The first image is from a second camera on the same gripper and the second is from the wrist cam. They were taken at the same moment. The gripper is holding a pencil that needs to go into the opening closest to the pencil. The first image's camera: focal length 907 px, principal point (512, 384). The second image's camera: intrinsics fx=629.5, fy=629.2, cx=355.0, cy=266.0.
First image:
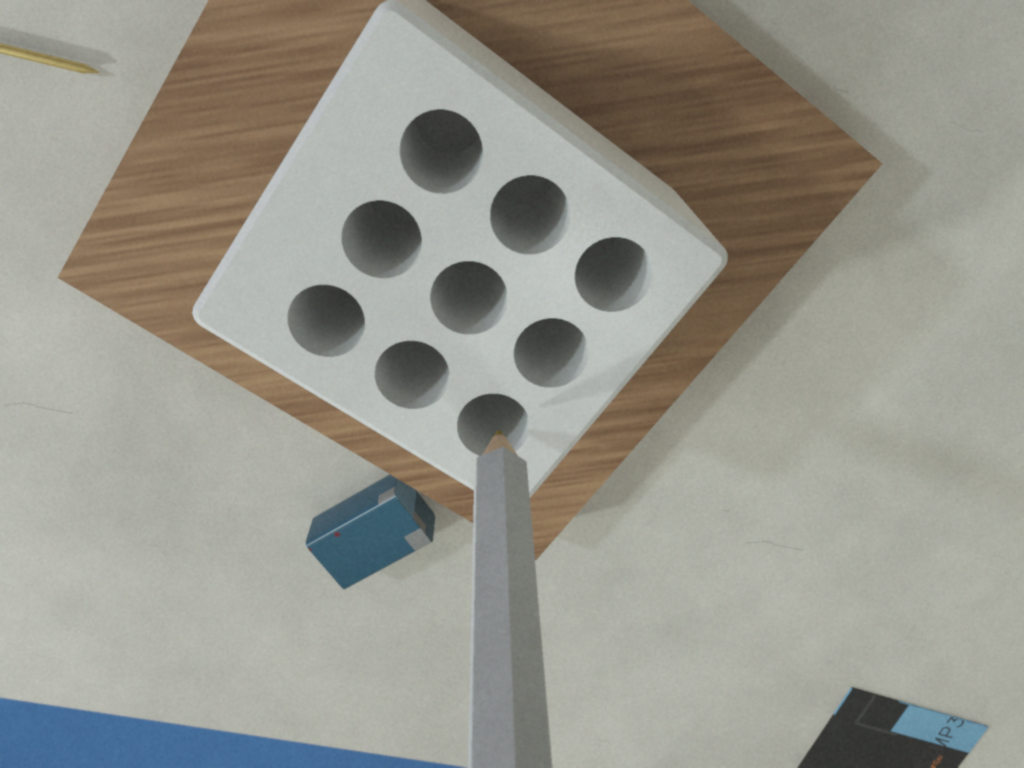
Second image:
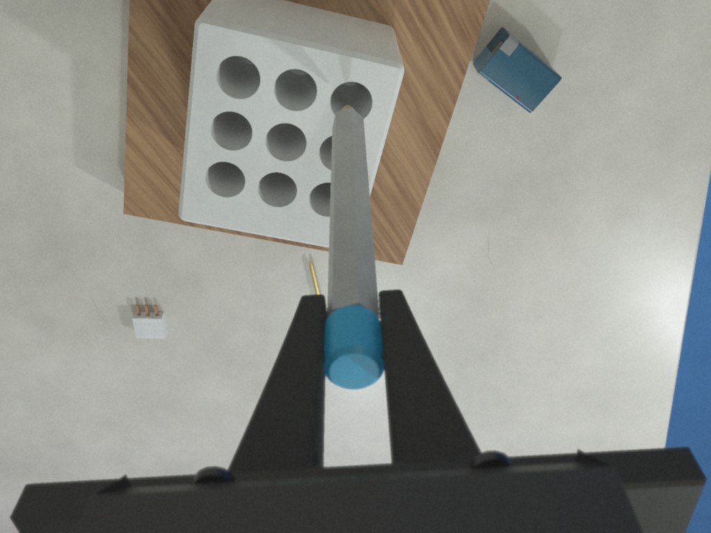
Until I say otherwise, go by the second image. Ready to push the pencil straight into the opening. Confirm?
Yes. It's lined up and straight, so slide it straight in.
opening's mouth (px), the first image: (493, 426)
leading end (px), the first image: (499, 432)
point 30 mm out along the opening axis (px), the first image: (494, 505)
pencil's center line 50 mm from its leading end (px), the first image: (503, 587)
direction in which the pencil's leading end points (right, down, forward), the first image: [-0.03, -0.41, 0.91]
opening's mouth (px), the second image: (351, 102)
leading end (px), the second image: (347, 105)
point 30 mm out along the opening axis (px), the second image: (352, 136)
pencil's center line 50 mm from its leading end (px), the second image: (349, 169)
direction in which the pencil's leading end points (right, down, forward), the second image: [-0.02, -0.57, 0.82]
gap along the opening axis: 5 mm
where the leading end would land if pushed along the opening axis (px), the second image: (347, 100)
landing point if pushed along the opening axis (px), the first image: (498, 421)

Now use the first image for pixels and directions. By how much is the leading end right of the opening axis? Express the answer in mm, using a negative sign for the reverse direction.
+1

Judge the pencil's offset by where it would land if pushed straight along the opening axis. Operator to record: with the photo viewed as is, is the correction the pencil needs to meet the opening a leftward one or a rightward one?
Leftward
